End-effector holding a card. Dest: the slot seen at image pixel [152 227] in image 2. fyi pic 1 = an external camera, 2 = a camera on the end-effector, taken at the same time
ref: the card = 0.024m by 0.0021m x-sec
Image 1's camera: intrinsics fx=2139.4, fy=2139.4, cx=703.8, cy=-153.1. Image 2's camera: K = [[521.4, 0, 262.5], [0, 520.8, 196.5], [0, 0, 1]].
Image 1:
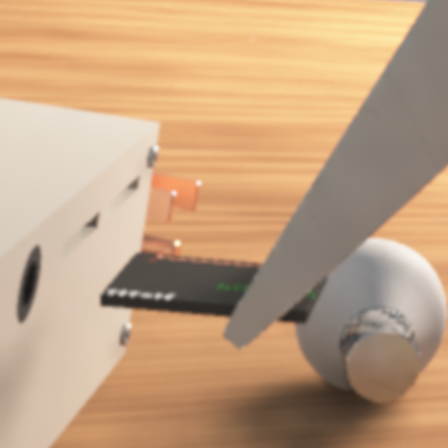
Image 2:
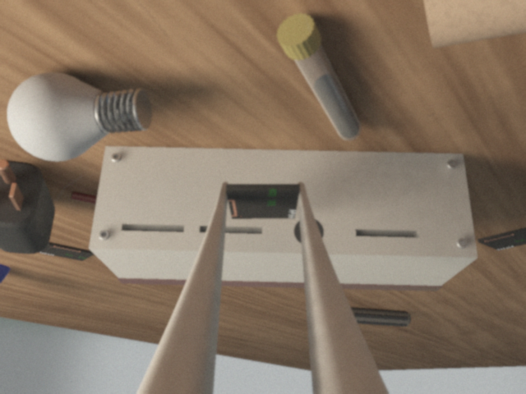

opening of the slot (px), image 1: (123, 196)
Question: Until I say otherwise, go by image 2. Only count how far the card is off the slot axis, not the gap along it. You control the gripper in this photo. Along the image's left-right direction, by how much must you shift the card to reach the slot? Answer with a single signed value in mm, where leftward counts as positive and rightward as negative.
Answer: +42.2 mm
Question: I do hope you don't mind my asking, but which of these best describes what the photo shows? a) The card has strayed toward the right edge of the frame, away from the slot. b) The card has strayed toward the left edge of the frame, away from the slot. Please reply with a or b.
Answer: a
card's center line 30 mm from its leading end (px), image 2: (262, 188)
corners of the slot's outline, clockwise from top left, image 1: (108, 203), (140, 174), (137, 189), (105, 219)
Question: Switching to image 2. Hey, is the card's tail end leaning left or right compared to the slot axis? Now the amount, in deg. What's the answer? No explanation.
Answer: left, 1°
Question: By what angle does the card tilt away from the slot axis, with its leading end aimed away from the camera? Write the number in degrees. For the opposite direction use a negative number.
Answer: 3
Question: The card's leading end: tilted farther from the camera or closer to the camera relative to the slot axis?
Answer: farther
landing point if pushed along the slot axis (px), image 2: (263, 225)
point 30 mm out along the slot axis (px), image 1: (288, 221)
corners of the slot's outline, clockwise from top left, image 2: (122, 223), (184, 225), (183, 232), (121, 230)
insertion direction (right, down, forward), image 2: [0.00, 0.39, 0.92]
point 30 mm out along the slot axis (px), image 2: (135, 198)
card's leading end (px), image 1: (117, 278)
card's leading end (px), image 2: (263, 216)
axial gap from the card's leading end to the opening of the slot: 9.5 mm
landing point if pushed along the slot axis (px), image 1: (58, 269)
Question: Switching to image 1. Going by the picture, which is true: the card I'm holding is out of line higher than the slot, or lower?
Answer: lower
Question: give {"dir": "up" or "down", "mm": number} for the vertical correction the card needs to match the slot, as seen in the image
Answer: {"dir": "up", "mm": 13.6}
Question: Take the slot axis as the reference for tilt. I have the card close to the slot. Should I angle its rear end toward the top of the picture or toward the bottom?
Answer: Bottom
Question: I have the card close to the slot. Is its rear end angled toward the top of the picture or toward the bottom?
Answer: Top
